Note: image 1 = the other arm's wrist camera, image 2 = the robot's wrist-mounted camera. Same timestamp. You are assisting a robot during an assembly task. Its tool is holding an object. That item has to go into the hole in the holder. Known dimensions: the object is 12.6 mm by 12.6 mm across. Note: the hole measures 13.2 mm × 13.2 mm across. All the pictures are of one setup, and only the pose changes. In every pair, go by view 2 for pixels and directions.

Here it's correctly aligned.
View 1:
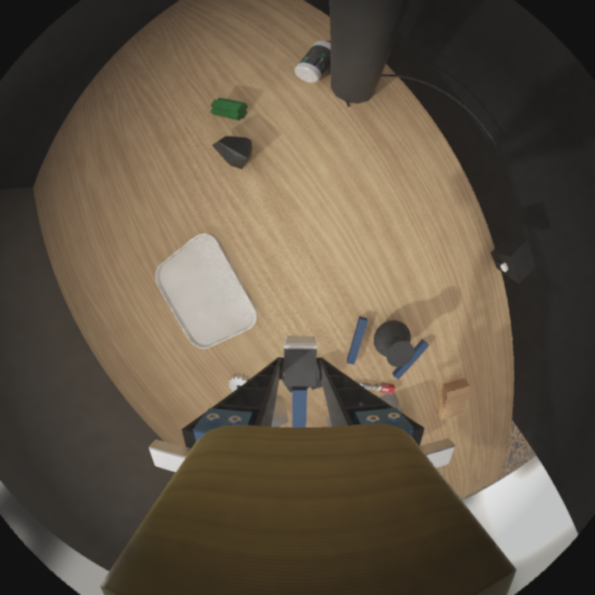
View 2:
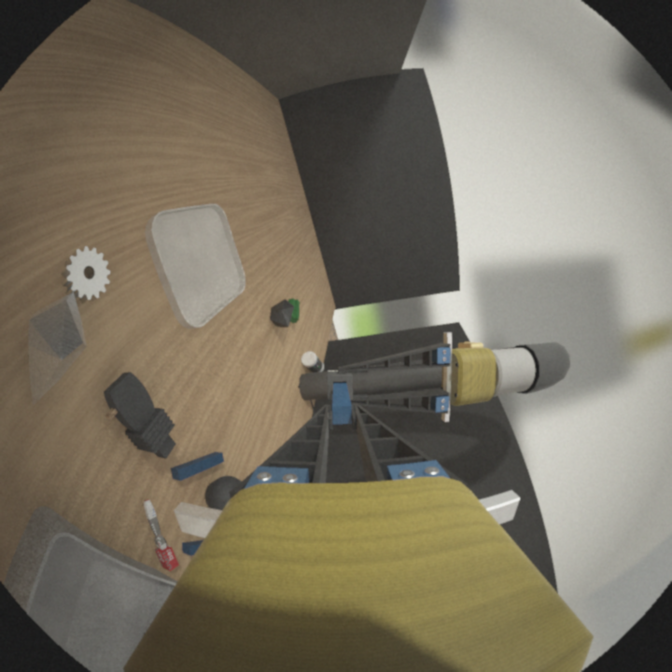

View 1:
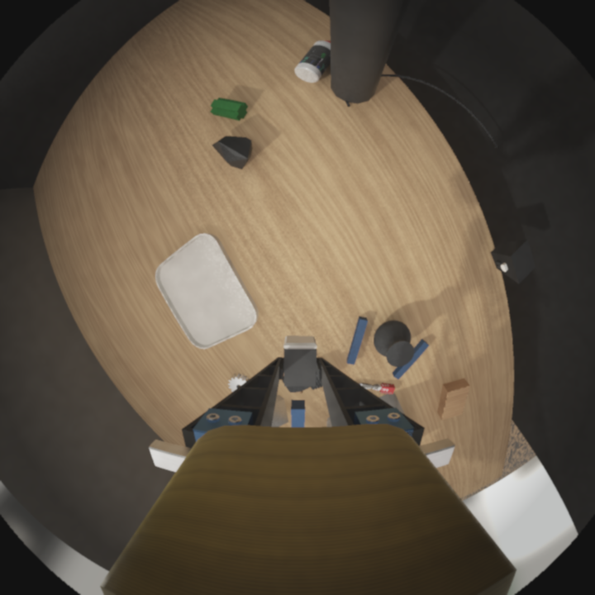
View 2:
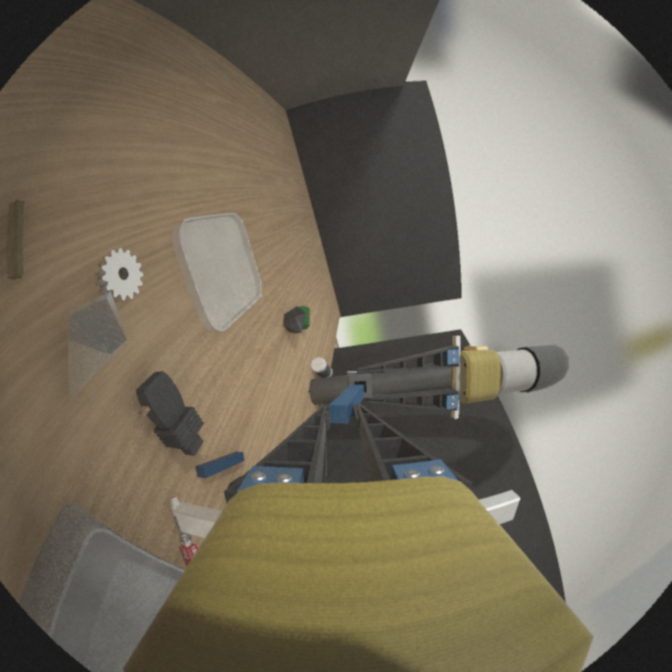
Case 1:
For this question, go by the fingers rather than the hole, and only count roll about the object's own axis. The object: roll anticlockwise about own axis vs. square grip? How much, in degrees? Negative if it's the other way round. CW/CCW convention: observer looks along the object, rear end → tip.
0

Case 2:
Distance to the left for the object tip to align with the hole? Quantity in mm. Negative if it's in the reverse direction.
-6
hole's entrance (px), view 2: [360, 387]
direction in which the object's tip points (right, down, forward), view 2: [0.23, 0.01, 0.97]

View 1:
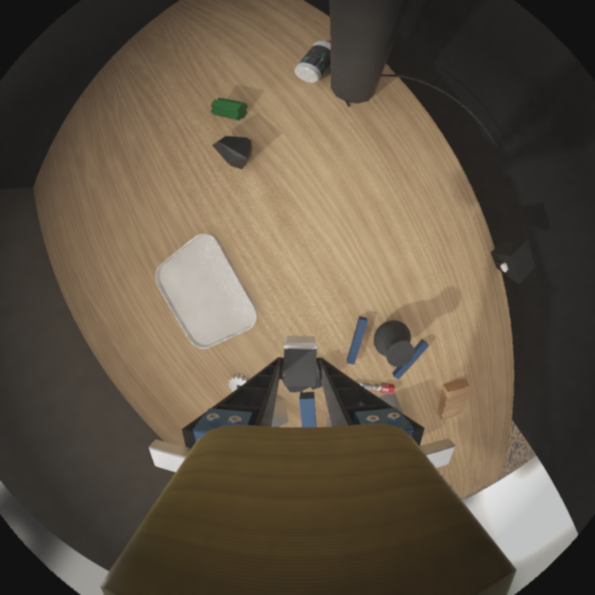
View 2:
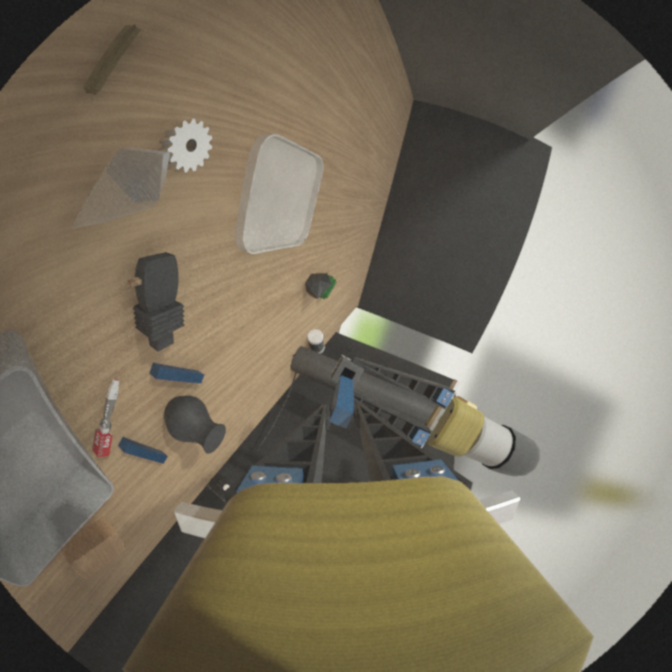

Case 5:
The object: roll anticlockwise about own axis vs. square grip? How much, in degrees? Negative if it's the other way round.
-25

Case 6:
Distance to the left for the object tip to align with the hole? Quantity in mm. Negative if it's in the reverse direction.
-3
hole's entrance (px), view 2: [347, 375]
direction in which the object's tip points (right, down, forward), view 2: [0.06, -0.11, 0.99]
